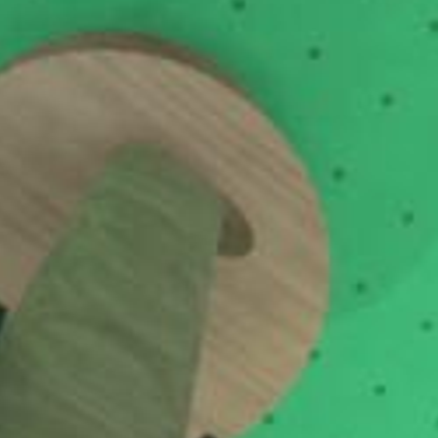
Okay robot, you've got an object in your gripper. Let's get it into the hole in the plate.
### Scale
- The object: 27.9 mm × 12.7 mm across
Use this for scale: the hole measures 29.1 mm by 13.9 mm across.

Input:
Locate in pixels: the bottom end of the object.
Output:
(167, 185)

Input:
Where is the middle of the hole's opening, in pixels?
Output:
(200, 214)

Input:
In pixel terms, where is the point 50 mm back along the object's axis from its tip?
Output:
(134, 275)

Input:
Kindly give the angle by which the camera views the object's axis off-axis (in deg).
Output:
18.4°

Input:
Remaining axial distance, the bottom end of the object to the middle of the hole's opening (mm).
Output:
Unclear at this size: about 6 to 28 mm. A closer look would settle it.

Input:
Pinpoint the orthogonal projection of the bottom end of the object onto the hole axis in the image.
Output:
(203, 226)

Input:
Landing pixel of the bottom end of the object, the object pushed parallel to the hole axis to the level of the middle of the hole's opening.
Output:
(166, 174)

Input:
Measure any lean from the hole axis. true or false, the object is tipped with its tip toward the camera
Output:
true

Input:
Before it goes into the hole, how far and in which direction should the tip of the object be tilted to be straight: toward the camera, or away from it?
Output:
1.6° away from the camera

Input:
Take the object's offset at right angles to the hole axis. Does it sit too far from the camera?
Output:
No.

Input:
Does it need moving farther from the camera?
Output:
Yes.

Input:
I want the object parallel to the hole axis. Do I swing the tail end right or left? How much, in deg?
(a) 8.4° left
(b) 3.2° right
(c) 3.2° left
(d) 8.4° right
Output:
d

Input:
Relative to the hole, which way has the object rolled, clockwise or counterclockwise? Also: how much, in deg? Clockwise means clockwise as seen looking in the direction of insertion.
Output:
counterclockwise, 2.1°
